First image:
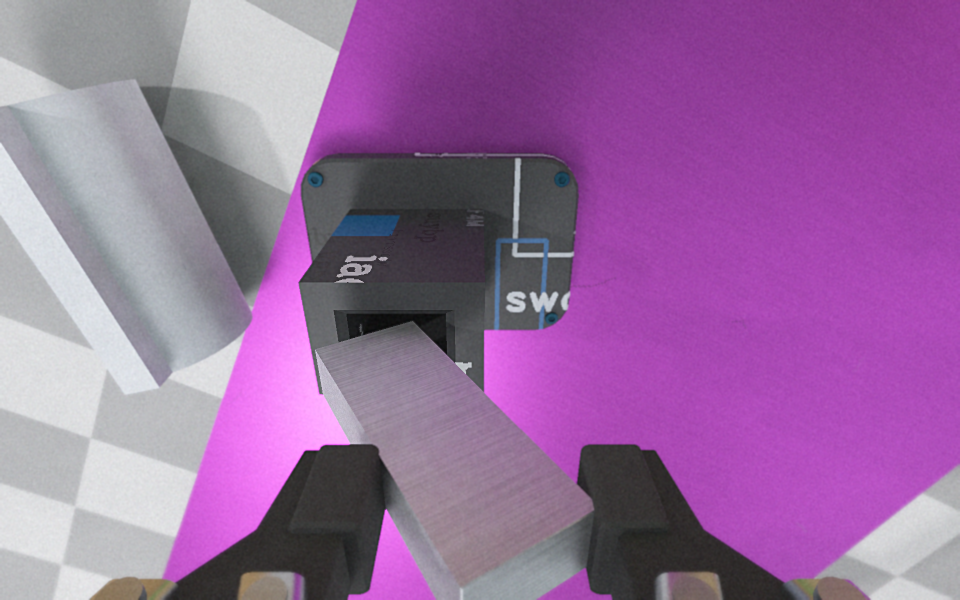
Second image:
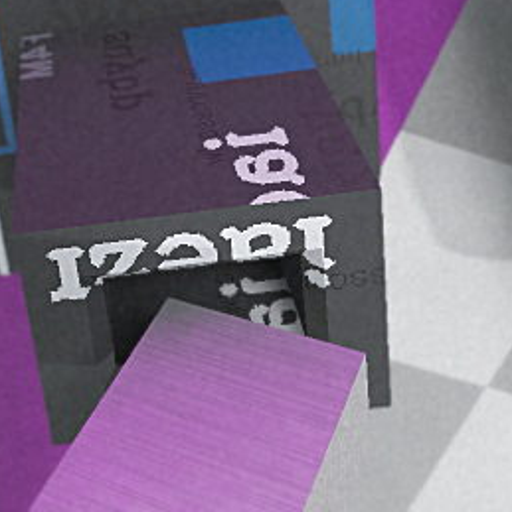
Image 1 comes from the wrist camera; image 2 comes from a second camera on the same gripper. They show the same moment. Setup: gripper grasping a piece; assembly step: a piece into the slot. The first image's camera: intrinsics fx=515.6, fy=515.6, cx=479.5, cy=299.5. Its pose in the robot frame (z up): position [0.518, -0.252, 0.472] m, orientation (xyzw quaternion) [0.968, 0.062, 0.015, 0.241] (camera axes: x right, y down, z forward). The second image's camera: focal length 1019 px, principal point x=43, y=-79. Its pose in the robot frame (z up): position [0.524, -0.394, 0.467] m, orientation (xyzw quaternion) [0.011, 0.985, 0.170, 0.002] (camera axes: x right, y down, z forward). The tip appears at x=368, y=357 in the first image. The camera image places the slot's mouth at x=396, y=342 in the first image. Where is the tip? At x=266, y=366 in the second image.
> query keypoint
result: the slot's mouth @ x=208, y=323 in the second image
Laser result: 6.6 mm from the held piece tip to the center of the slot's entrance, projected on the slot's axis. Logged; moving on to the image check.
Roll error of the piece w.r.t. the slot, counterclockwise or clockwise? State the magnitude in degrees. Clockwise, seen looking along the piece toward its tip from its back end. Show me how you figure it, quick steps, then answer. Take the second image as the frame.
Across its tip, its midline runs from x=174, y=338 to x=368, y=397
Matched to the slot, that would run from x=174, y=338 to x=368, y=397
So it's rolled about 0°
So: 0°
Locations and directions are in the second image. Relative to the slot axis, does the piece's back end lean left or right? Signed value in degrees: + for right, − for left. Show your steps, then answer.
Tip at x=266, y=366
10 mm back along its center line: x=229, y=440
If it were straight, that would be at x=288, y=446
The difference has a component of 55.8 px left
At about 10.66 px/mm, that's 55.8 / 10.66 = 5.2 mm
Its back end leans asin(5.2 / 10) = 31° that way, so its tip points right
So: -31
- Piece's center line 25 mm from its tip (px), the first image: x=421, y=427
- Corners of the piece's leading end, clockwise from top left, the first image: x=314, y=348, x=412, y=320, x=415, y=364, x=323, y=395
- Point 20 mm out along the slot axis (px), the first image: x=381, y=400
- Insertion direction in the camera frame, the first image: [0.00, -0.47, 0.88]
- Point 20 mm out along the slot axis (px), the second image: x=242, y=479
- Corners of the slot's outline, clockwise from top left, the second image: x=102, y=290, x=304, y=265, x=311, y=356, x=116, y=379
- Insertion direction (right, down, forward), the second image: [0.00, -0.33, 0.94]
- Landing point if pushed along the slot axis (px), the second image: x=254, y=321
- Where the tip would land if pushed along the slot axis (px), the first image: x=374, y=340
